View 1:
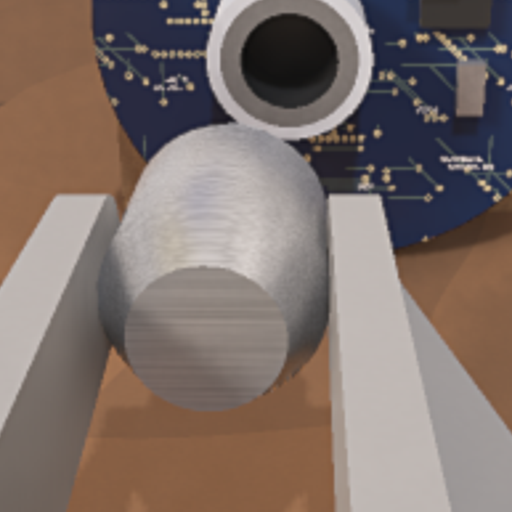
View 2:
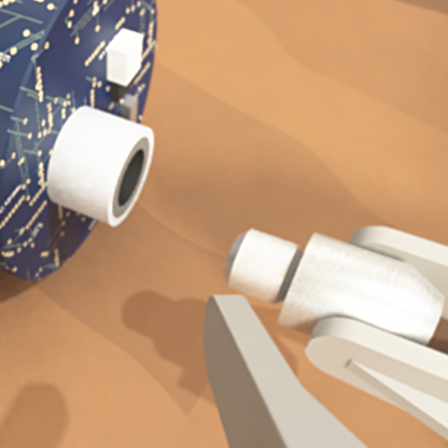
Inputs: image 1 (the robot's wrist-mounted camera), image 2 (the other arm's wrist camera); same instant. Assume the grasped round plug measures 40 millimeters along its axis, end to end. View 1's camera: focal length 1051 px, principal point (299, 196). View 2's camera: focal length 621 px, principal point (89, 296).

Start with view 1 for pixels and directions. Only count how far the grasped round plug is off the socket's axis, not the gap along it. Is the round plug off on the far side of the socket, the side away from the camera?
Yes
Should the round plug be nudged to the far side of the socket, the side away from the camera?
No
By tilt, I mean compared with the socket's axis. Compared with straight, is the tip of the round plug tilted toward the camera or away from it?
The tip is tilted 3° away from the camera.
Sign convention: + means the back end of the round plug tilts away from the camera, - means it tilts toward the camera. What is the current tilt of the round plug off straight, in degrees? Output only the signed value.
-3
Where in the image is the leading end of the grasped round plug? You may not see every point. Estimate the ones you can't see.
(238, 173)
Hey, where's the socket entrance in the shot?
(289, 61)
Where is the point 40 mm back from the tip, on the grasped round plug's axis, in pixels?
(206, 339)
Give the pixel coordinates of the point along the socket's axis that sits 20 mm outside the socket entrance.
(288, 110)
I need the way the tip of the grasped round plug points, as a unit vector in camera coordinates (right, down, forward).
[0.01, -0.35, 0.94]
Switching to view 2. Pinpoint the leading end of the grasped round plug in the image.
(231, 255)
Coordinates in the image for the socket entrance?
(131, 178)
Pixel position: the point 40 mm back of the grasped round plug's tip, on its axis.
(427, 326)
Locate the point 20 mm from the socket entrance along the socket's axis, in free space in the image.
(215, 209)
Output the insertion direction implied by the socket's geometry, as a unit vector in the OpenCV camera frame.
[-0.88, -0.39, 0.26]
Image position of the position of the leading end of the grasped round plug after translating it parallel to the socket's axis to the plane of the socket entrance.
(119, 210)
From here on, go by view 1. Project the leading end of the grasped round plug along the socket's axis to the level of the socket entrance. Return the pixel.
(249, 98)
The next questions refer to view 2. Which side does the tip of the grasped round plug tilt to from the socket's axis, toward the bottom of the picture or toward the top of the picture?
down
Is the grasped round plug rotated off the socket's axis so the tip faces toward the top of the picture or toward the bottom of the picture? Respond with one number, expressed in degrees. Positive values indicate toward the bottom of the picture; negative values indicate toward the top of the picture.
2
